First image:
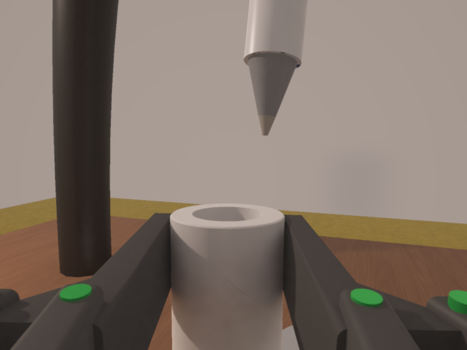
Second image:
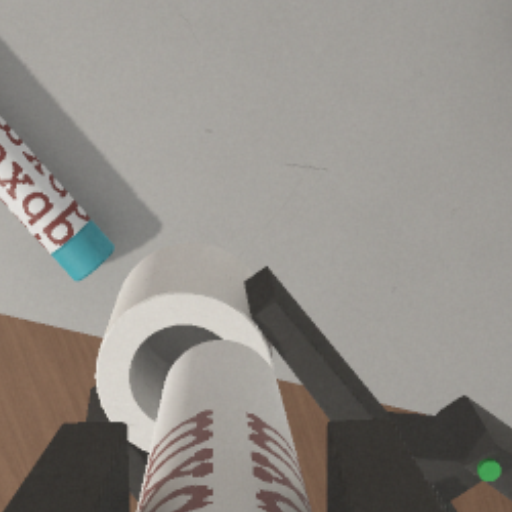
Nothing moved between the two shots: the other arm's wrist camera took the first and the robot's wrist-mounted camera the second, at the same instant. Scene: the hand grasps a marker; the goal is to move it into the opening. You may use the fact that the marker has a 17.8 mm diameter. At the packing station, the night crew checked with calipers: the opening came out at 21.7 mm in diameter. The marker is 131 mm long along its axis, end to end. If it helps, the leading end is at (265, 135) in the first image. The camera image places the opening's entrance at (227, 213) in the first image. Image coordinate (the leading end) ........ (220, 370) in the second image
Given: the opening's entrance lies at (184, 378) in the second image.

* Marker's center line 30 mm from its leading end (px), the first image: (274, 38)
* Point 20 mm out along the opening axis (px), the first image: (227, 147)
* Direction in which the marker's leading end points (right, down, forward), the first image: [-0.10, 1.00, 0.00]
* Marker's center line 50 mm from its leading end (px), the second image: (222, 440)
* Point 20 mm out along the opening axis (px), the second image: (180, 414)
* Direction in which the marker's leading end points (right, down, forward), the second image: [-0.01, -0.15, 0.99]
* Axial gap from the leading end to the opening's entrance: 24 mm
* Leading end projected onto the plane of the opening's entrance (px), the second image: (221, 329)
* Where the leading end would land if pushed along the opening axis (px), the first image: (263, 211)
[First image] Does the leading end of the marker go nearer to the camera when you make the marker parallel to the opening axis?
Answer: No
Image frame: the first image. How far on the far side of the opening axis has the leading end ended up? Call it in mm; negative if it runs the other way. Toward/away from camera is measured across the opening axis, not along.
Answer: +4
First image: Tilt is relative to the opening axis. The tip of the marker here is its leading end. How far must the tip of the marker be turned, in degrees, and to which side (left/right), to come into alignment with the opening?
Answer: 5 degrees, right
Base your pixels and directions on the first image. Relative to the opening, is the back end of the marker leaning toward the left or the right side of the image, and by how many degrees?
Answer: Toward the right side, 5 degrees
